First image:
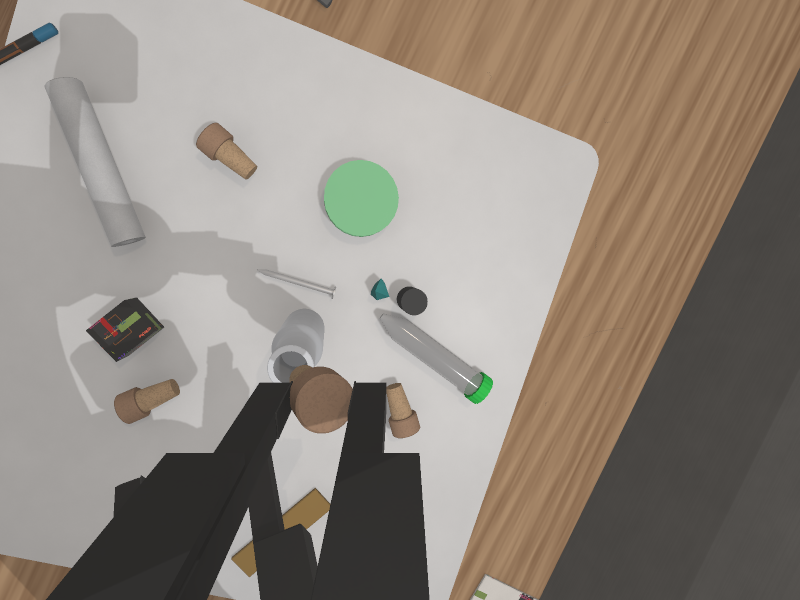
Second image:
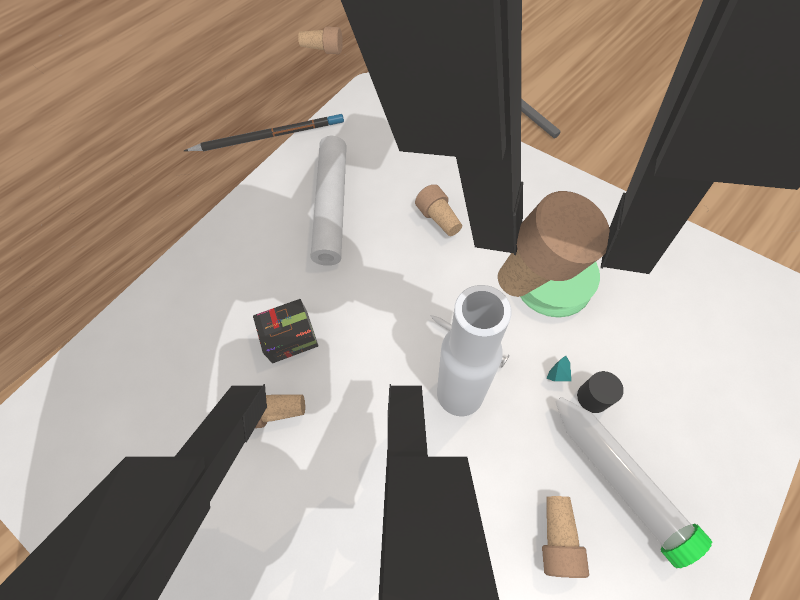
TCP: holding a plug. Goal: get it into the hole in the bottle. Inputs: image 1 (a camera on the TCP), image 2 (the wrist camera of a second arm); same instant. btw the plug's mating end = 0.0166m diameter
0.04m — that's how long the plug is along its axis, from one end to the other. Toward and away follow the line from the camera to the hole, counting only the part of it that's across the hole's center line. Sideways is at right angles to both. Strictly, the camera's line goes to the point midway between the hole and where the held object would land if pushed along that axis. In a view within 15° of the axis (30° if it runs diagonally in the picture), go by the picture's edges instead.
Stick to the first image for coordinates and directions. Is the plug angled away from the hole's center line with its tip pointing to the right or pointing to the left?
left
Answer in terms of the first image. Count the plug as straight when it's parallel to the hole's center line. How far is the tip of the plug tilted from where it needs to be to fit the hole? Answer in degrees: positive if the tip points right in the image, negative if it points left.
-16°
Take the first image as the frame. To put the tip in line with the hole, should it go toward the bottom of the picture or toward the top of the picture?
down
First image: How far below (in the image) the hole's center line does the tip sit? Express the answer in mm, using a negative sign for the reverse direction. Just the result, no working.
-1.2
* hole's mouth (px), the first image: (290, 367)
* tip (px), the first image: (303, 378)
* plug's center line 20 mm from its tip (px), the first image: (314, 390)
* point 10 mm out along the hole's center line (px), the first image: (288, 372)
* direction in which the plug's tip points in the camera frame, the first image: [-0.41, -0.09, 0.91]
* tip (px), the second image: (514, 279)
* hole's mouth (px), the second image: (482, 309)
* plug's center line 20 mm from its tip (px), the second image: (541, 255)
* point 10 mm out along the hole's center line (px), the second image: (485, 298)
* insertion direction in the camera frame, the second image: [0.04, 0.44, 0.90]
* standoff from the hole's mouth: 27.3 mm
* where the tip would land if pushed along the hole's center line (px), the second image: (502, 311)
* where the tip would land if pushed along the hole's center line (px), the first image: (306, 364)
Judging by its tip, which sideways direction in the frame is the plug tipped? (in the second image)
Left
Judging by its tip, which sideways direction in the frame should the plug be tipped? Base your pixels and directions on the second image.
Right
